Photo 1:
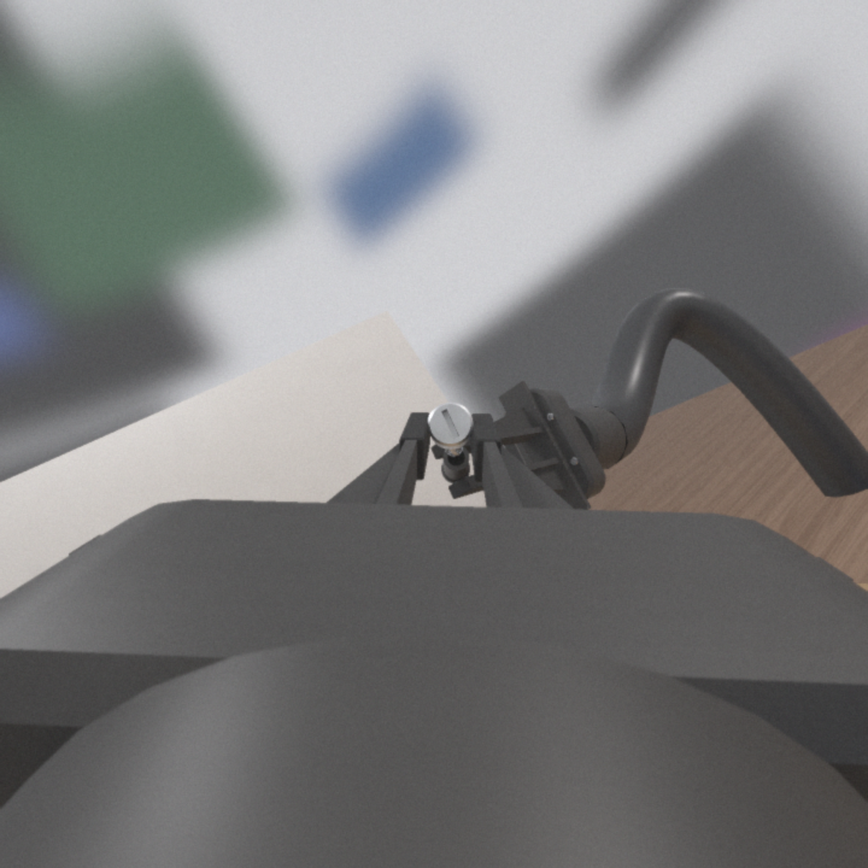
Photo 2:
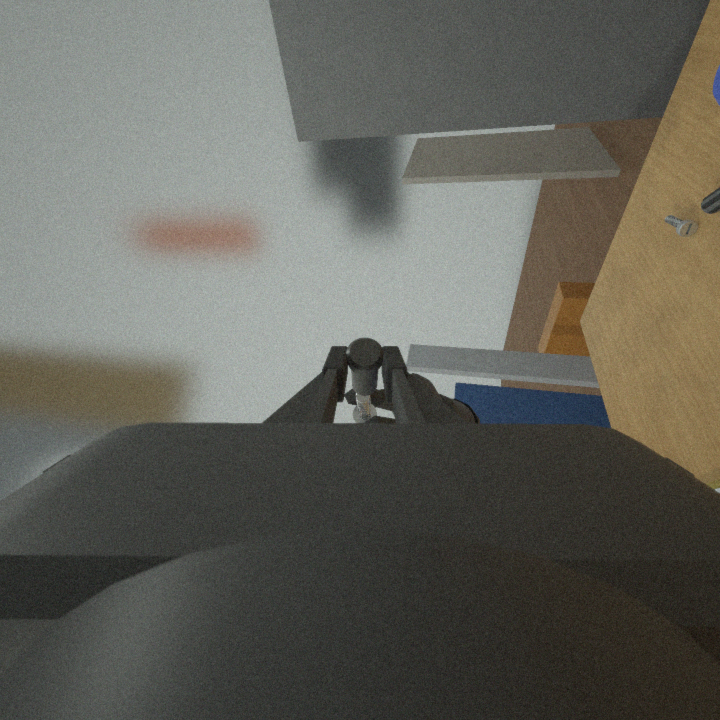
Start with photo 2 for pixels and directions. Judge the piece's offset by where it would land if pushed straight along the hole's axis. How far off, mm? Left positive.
1 mm

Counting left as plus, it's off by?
1 mm

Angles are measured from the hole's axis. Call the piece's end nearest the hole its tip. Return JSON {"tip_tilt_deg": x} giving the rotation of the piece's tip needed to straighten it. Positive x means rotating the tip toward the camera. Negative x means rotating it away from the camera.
{"tip_tilt_deg": -2.8}

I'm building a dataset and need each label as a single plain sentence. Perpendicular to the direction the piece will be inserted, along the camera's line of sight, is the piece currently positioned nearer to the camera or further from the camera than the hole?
It is positioned further from the camera.

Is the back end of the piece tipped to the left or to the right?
right

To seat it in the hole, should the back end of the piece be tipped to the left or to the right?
left
